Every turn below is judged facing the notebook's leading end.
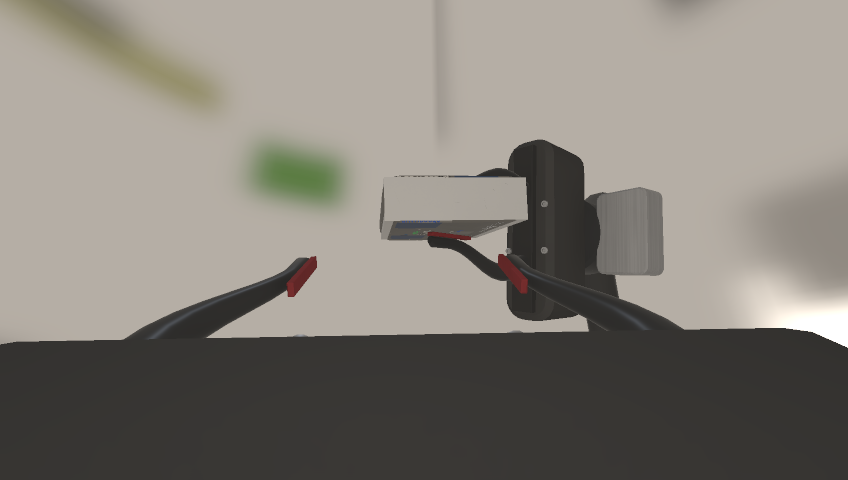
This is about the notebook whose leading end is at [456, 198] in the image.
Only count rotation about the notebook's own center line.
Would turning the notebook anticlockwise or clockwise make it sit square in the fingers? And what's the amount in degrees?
clockwise, 3°
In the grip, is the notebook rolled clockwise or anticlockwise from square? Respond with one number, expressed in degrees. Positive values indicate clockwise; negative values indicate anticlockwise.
-3
